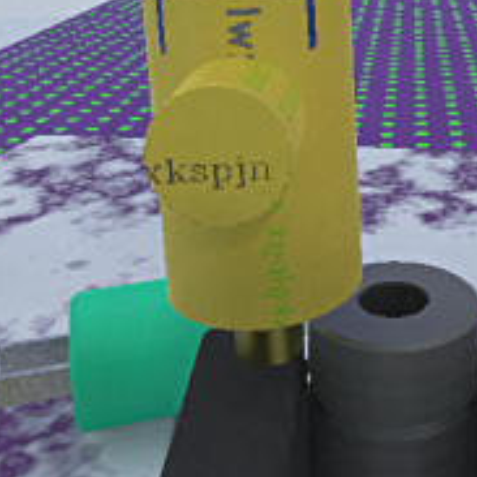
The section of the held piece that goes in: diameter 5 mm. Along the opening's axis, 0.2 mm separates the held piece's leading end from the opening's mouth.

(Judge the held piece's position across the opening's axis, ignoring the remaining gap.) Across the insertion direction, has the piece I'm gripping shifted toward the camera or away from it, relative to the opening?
It has shifted toward the camera.
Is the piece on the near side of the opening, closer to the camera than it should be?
Yes
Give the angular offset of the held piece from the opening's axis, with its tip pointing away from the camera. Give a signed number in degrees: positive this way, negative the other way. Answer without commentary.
+1
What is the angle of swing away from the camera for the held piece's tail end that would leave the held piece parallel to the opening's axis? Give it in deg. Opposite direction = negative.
+1
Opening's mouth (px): [393, 298]
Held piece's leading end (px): [271, 346]
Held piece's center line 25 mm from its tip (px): [249, 11]
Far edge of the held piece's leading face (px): [272, 328]
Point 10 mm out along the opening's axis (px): [391, 181]
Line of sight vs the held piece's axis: 59°
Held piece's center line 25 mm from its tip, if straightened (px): [256, 10]
